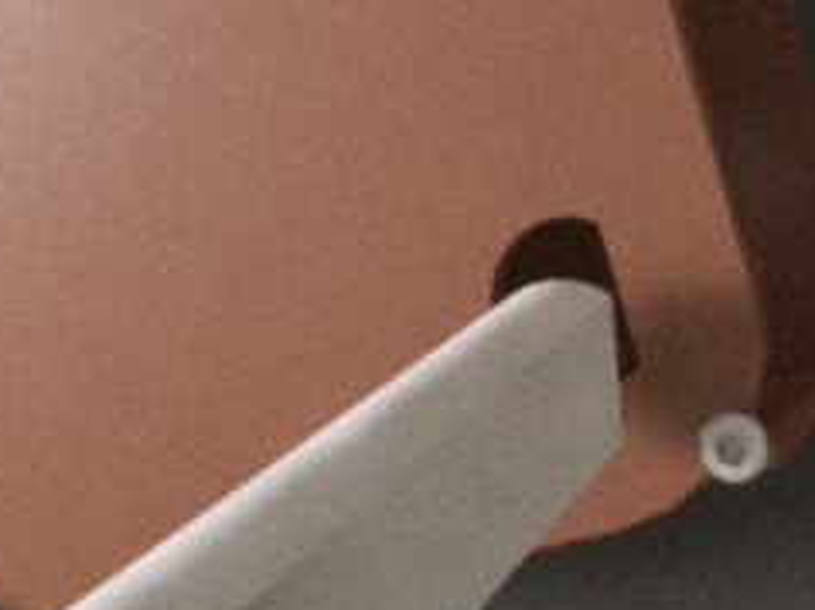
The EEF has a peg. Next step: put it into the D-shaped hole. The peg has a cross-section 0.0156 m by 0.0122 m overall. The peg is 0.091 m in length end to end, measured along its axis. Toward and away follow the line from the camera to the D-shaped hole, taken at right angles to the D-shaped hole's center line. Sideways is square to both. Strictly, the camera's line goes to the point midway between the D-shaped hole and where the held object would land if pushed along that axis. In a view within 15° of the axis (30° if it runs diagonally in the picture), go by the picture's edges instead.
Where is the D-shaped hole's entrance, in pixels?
(573, 306)
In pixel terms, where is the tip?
(568, 369)
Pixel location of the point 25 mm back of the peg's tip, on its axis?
(488, 442)
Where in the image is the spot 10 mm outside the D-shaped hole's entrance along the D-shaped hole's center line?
(534, 328)
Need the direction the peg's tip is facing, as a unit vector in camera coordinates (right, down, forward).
[0.15, -0.36, 0.92]
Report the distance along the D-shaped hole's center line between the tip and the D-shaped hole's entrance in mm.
6.2 mm
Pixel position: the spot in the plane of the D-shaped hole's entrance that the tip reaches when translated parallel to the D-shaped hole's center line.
(591, 354)
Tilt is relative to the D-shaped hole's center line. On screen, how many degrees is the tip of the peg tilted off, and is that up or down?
3°, up
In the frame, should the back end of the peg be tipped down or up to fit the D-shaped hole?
up
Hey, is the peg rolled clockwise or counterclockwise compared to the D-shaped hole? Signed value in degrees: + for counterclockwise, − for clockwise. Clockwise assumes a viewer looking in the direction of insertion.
-13
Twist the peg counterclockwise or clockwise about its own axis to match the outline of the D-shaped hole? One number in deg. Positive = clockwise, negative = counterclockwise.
-13
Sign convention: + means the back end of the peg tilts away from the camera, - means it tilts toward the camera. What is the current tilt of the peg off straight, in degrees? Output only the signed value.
-4
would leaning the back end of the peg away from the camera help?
yes
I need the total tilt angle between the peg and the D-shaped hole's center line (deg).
5
